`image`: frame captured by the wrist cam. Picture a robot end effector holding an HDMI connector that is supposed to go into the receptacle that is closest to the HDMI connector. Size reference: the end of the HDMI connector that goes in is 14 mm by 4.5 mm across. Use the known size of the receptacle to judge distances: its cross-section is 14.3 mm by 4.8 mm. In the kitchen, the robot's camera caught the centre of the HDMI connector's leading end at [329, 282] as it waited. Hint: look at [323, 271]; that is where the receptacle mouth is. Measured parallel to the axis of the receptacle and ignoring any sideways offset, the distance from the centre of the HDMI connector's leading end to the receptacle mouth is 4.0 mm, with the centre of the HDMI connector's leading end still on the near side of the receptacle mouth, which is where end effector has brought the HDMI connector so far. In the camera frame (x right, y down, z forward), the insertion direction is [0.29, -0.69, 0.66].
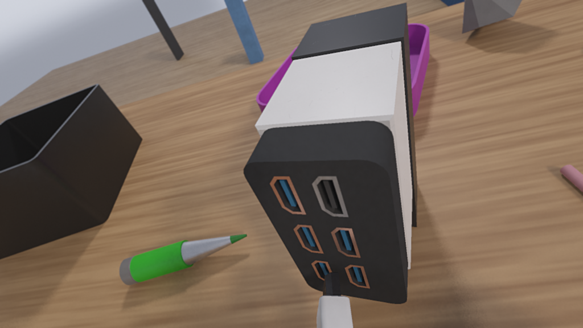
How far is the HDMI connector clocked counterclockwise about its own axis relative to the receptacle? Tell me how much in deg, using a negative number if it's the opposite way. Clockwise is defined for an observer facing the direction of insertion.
-18
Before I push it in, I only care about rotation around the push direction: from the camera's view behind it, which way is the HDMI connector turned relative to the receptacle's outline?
Clockwise
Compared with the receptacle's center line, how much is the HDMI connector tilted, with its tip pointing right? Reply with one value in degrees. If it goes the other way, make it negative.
-15
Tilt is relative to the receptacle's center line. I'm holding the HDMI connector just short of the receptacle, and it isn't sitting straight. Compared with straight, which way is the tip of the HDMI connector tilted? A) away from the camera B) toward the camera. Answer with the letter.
A
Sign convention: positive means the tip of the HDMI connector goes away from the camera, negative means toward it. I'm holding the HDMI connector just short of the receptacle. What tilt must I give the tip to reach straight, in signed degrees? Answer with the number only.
-10
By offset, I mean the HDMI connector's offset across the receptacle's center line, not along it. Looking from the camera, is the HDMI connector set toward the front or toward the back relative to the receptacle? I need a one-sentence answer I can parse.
It is set toward the front.
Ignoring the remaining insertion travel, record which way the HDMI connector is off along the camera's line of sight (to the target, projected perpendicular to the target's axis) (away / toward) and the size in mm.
Toward, 1.5 mm
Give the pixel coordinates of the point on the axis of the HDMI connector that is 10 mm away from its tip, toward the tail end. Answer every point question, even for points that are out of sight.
[332, 310]
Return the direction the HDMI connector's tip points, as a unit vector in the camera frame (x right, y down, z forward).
[0.03, -0.59, 0.80]
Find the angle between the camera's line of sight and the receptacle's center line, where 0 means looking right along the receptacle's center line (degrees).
66
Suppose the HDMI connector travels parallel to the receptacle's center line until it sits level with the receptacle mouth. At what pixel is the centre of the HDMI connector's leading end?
[332, 272]
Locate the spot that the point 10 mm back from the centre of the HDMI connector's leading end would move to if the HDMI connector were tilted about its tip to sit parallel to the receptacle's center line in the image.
[324, 311]
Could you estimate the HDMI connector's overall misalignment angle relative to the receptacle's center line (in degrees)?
18
